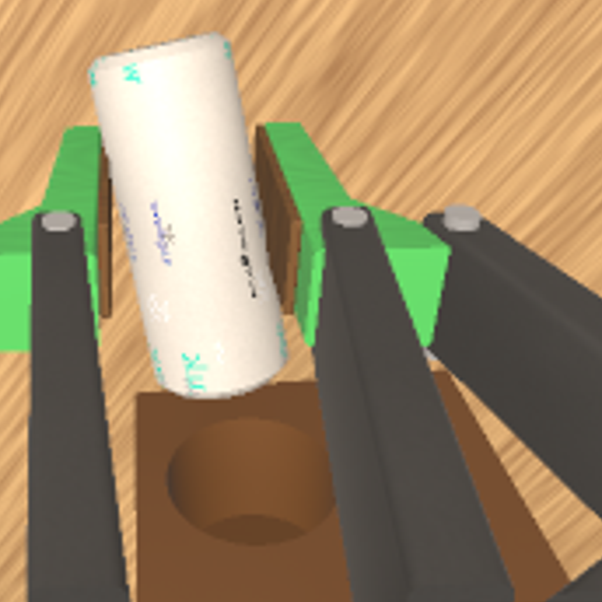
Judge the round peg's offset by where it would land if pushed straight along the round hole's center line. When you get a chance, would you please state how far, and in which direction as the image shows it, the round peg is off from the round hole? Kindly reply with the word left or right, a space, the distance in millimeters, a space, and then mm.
left 3.9 mm
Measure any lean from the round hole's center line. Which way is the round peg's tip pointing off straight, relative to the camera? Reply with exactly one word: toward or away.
toward
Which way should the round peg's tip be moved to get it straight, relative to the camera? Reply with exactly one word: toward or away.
away
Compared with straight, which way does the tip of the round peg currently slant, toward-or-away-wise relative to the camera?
Toward the camera
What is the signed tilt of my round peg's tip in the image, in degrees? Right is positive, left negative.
8°
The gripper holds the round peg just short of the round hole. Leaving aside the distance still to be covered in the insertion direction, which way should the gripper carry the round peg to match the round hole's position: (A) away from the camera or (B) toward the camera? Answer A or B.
B
